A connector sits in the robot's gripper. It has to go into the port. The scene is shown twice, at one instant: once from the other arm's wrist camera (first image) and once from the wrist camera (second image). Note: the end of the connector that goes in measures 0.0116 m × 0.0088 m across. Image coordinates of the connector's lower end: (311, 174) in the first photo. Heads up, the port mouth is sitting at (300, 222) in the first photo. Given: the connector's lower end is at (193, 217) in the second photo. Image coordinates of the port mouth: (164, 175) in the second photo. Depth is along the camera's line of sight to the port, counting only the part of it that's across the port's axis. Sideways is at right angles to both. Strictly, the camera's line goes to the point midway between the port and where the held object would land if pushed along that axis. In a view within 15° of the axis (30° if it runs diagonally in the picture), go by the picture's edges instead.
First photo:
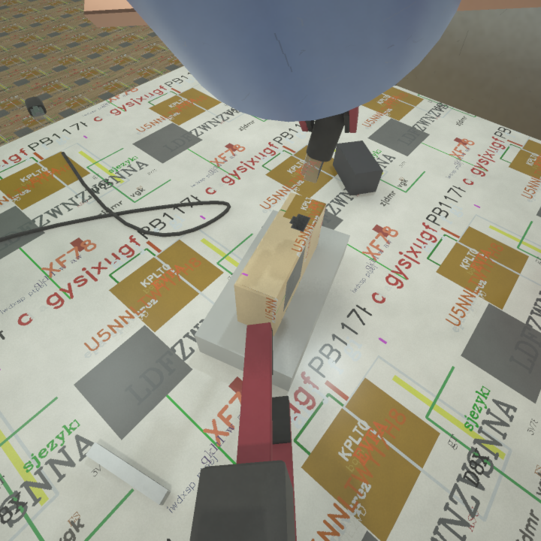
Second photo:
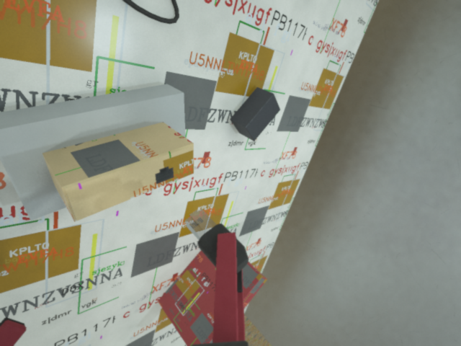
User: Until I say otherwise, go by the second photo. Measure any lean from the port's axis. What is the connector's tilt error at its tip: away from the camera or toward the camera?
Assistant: The tip is off by 8.0° toward the camera.
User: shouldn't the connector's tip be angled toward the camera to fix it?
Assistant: no
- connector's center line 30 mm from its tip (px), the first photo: (329, 122)
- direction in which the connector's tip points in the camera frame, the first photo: [-0.17, 0.56, 0.81]
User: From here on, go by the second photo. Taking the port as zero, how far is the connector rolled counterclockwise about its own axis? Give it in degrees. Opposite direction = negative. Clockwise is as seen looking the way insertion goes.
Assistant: 10.9
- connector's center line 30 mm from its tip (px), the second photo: (228, 254)
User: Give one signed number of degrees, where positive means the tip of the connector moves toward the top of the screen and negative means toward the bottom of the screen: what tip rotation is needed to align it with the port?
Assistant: -2.6
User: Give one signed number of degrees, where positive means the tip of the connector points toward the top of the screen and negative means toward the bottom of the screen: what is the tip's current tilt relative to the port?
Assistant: 2.6
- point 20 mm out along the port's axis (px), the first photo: (304, 198)
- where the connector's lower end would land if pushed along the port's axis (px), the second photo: (158, 182)
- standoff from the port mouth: 41.7 mm
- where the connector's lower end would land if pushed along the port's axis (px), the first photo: (302, 229)
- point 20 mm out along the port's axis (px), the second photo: (180, 190)
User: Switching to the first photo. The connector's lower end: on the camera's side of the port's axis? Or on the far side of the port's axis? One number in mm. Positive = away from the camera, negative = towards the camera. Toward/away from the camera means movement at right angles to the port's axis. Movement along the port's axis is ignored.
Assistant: -5.8
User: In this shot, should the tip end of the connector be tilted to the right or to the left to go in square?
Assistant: It should be tilted to the right.
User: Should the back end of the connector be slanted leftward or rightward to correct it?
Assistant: It should be slanted leftward.
